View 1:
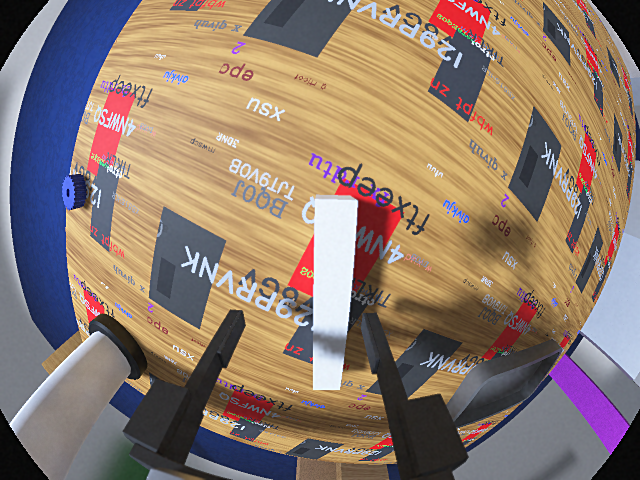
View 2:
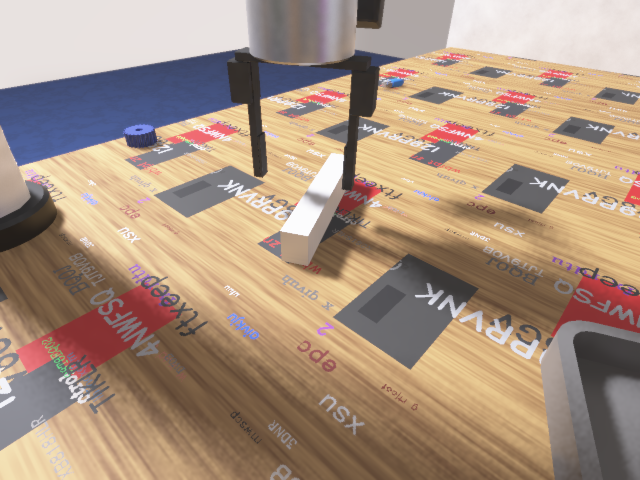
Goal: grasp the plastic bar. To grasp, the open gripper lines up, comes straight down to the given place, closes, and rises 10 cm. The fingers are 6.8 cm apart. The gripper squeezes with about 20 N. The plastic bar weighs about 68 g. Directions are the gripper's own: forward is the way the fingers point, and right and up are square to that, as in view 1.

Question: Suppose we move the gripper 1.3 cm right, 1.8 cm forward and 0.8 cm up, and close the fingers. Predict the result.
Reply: It's held firmly, and lifts cleanly.
